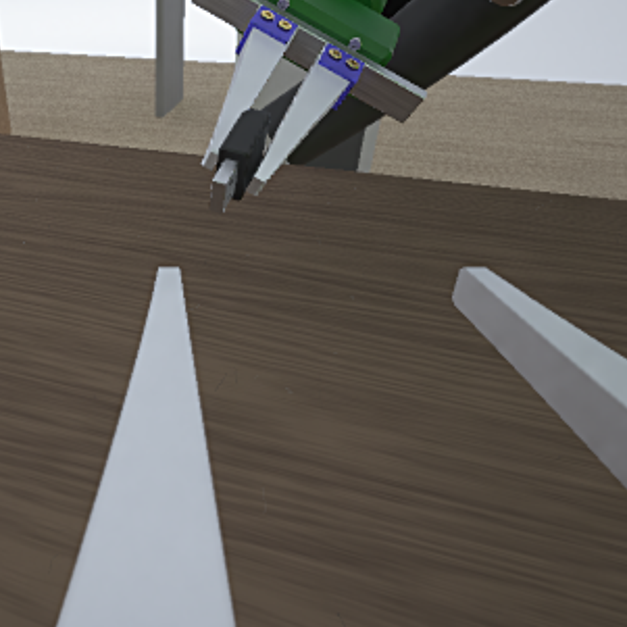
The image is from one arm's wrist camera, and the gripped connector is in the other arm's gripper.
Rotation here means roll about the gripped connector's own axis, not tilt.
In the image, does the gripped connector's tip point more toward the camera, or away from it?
toward
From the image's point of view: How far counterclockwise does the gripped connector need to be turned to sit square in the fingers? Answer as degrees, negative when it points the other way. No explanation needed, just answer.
-19
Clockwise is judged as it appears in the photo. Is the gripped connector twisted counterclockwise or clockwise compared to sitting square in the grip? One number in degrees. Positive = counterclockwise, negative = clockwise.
19
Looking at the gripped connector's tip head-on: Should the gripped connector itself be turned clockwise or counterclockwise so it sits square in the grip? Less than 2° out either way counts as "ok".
clockwise
